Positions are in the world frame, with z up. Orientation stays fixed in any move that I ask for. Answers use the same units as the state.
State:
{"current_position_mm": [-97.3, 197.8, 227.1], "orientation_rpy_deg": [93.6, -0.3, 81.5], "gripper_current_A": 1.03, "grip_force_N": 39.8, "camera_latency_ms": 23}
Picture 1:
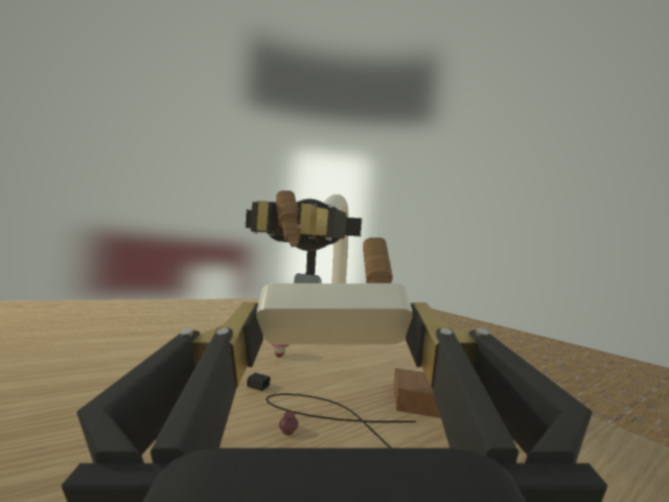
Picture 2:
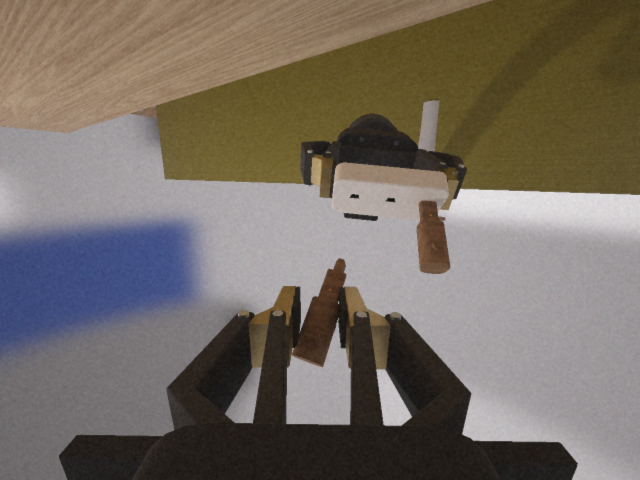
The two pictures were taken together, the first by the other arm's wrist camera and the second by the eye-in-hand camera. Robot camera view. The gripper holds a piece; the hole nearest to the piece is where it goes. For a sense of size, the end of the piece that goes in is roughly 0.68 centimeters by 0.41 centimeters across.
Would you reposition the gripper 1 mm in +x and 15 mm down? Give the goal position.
[-96.3, 197.8, 212.1]
